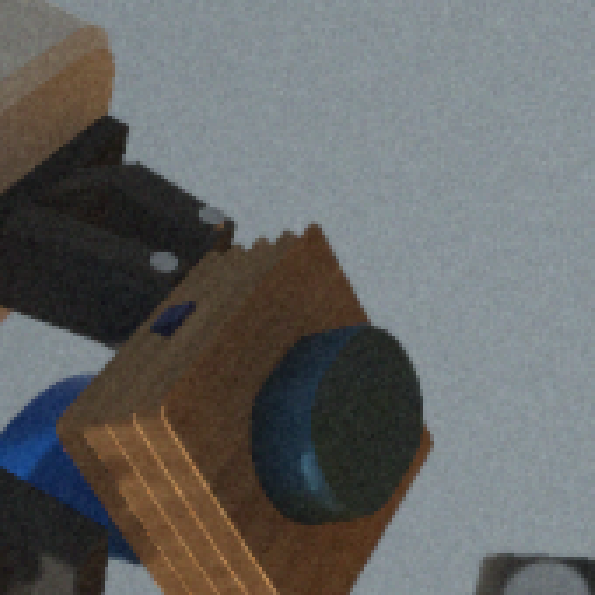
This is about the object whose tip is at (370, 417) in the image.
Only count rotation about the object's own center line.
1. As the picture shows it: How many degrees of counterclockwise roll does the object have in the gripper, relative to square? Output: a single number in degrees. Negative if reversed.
2
